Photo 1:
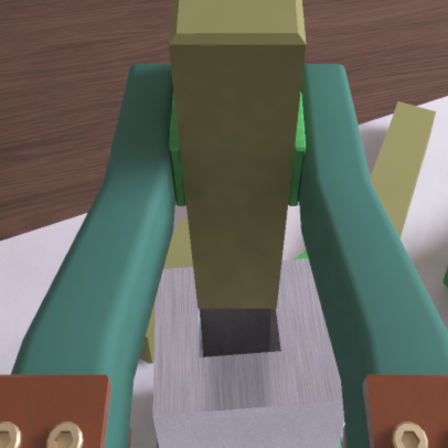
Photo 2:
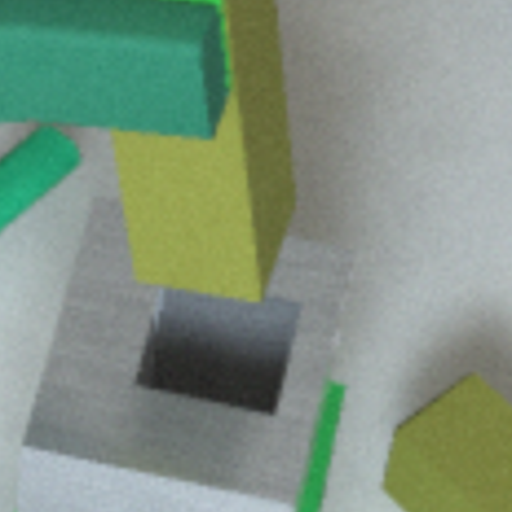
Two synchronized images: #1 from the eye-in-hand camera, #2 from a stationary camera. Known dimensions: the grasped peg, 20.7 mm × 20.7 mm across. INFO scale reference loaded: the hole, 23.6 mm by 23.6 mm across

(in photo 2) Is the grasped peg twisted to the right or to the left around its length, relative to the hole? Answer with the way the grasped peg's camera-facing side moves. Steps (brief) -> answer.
Across its tip, its midline runs from (161, 237) to (272, 256)
Matched to the hole, that would run from (160, 240) to (273, 252)
So it's rolled about 4° to the left
So: Left

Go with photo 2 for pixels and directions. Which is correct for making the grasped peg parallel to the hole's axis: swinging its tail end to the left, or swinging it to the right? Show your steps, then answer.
Tip at (216, 246)
20 mm back along its center line: (206, 168)
If it were straight, that would be at (227, 171)
The difference has a component of 20.9 px to the left
At about 6.49 px/mm, that's 20.9 / 6.49 = 3.2 mm
Its tail end leans asin(3.2 / 20) = 9° that way, so its tip points to the right
So: Right
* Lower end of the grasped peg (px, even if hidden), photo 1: (237, 272)
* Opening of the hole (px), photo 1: (237, 316)
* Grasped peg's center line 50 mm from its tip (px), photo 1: (237, 174)
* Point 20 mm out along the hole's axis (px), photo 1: (236, 278)
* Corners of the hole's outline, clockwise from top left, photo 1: (197, 284), (271, 278), (281, 351), (199, 357)
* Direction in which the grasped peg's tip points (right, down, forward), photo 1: [0.00, 0.67, 0.74]
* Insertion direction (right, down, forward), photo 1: [0.01, 0.78, 0.62]
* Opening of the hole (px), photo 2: (219, 343)
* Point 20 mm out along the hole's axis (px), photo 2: (229, 274)
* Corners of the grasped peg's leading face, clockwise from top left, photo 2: (177, 193), (287, 212), (256, 300), (145, 281)
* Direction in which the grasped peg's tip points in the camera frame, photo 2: [0.17, 0.59, 0.79]
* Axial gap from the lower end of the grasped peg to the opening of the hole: 26.9 mm
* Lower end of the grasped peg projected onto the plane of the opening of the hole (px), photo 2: (203, 340)
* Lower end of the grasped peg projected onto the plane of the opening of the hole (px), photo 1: (238, 324)
